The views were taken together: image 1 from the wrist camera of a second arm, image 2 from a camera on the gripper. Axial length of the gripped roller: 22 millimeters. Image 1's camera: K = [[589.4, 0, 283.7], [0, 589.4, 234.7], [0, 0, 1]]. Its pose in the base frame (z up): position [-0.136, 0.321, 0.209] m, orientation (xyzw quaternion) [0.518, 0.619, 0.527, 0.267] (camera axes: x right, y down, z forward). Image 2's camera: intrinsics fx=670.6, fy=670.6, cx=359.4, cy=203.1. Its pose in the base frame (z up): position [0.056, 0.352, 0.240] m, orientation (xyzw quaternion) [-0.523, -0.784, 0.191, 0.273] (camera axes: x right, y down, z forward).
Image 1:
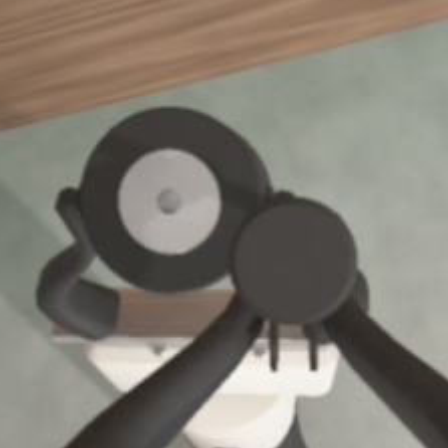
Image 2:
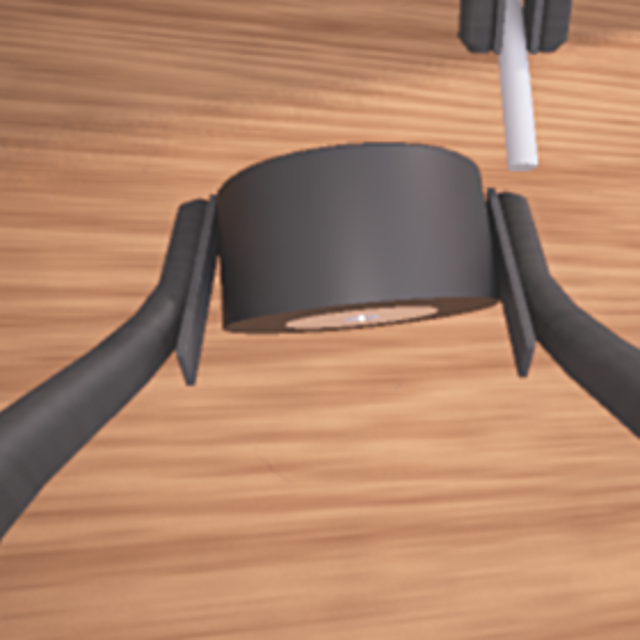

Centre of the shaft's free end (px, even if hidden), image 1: (292, 218)
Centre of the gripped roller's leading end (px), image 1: (168, 201)
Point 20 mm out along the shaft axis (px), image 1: (292, 215)
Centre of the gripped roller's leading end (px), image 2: (349, 186)
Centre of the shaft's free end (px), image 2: (522, 167)
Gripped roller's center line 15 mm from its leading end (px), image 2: (357, 276)
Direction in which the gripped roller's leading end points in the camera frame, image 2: [-0.10, -0.96, 0.26]
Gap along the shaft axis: 1.6 mm
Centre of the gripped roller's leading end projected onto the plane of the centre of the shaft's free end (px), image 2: (348, 177)
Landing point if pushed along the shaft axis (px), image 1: (167, 201)
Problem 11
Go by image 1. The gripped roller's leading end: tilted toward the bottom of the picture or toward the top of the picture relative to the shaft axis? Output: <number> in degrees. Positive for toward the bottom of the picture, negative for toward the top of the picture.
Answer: 0
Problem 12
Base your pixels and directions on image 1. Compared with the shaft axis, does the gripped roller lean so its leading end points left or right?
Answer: Left
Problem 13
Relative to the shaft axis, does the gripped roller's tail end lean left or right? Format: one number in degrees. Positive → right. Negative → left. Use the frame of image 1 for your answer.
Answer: 4
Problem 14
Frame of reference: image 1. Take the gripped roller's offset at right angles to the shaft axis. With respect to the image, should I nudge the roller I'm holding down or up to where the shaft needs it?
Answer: down
